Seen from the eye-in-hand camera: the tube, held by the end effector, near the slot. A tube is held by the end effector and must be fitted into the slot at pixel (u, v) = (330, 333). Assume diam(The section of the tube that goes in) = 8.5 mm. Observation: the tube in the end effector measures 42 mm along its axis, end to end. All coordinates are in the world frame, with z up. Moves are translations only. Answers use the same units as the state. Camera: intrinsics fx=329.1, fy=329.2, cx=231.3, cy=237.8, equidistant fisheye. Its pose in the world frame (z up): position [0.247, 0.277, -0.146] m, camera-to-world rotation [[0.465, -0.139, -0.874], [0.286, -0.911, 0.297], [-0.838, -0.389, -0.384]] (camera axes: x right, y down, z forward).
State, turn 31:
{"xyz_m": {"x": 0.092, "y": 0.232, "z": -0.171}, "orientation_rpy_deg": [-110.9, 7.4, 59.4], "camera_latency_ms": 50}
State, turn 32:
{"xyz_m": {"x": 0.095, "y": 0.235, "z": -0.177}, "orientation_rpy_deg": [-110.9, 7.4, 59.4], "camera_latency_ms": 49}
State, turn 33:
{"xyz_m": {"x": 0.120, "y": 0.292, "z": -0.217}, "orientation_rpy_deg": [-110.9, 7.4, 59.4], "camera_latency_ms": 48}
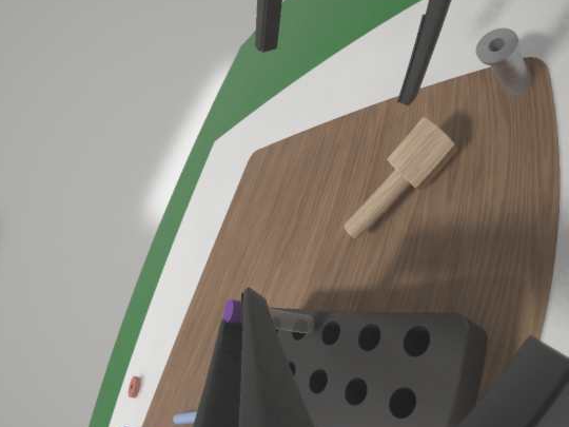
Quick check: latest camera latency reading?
48 ms
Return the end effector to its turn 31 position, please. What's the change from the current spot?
{"x": -0.028, "y": -0.060, "z": 0.046}
